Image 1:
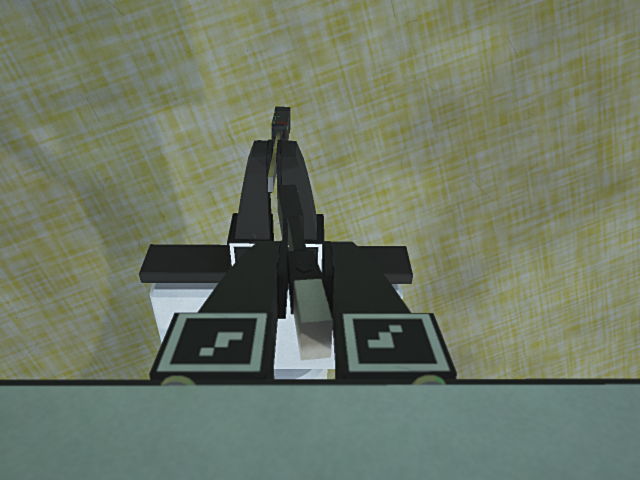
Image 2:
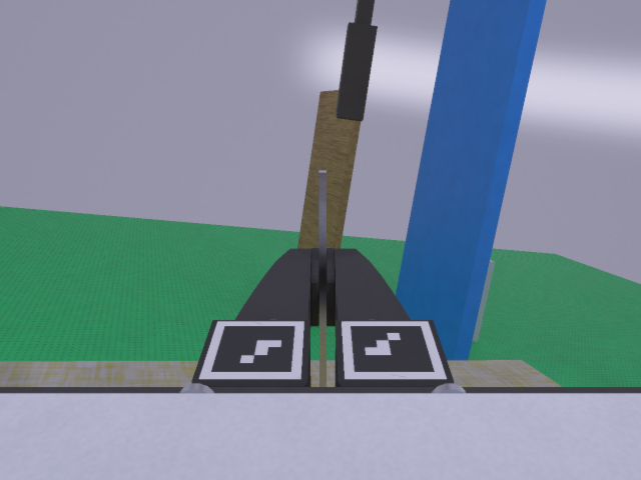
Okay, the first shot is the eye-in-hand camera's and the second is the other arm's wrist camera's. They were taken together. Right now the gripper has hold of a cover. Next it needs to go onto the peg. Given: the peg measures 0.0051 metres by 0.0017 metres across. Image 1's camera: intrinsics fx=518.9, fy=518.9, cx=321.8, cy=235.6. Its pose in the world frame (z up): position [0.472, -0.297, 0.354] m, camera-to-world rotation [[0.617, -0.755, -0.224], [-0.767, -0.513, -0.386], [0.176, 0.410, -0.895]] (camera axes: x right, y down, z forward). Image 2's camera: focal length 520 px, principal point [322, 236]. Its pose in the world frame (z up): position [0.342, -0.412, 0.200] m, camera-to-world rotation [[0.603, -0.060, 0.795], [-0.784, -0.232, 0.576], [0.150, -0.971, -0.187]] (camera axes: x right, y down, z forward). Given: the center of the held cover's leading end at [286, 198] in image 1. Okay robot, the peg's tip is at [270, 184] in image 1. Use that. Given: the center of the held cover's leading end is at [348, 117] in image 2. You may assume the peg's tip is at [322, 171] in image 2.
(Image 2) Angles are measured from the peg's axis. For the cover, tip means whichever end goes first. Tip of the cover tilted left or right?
Left
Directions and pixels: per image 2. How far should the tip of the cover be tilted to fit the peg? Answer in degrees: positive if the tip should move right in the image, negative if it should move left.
+8°
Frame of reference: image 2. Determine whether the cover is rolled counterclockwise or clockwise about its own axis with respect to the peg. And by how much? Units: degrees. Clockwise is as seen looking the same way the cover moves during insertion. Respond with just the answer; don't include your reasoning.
0°
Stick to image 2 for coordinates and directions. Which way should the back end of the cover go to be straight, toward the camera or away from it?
Away from the camera, by 6°.
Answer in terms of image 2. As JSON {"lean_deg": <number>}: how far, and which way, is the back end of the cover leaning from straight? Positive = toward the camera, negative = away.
{"lean_deg": 6}
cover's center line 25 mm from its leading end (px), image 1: [295, 242]
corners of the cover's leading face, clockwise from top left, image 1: [276, 184], [296, 184], [296, 210], [277, 211]
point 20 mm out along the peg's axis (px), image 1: [266, 208]
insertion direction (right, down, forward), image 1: [-0.03, -0.43, 0.90]
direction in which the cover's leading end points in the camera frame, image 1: [-0.15, -0.53, 0.83]
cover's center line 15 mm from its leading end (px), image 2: [359, 46]
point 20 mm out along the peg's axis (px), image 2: [322, 79]
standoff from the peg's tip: 11.9 mm
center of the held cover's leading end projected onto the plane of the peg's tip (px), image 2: [348, 171]
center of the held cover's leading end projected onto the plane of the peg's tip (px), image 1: [288, 184]
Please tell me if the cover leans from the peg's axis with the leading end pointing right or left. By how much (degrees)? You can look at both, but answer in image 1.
8° left
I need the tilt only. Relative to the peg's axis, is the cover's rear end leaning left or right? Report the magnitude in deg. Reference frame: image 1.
8° right
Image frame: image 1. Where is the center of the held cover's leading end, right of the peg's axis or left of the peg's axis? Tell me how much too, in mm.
5.7 mm right
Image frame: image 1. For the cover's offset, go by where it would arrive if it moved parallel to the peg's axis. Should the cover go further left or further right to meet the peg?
left
